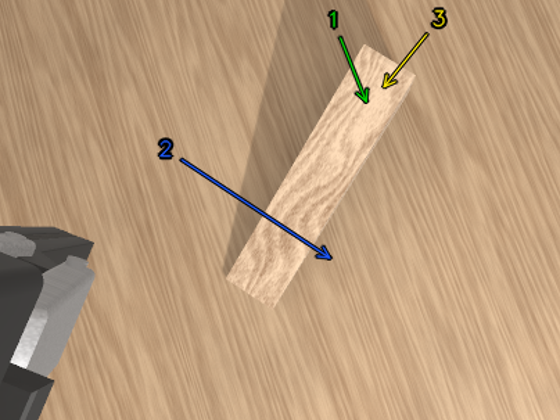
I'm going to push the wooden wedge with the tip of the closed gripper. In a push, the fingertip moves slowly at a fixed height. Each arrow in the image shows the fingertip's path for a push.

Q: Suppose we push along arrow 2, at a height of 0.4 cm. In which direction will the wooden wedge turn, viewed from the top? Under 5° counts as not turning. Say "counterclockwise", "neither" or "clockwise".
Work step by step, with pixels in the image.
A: The push goes from (181, 159) to (329, 257).
In the image, it goes mostly right.
The center of mass is at (338, 150).
The push's line passes below the center of mass.
Pushing right, below the center of mass, turns it counterclockwise.
Answer: counterclockwise
